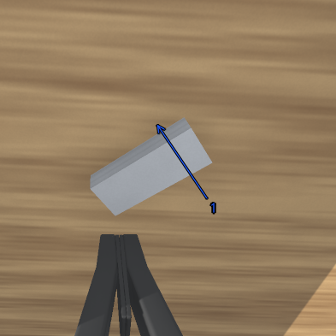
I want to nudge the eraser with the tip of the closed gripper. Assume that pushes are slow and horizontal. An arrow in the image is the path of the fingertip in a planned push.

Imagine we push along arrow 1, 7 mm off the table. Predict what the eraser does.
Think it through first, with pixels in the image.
The push goes from [206, 198] to [157, 125].
In the image, it goes mostly up.
The center of mass is at [147, 169].
The push's line passes right of the center of mass.
Pushing up, right of the center of mass, turns it counterclockwise.
Answer: It slides, and turns counterclockwise by about 60° (seen from above).
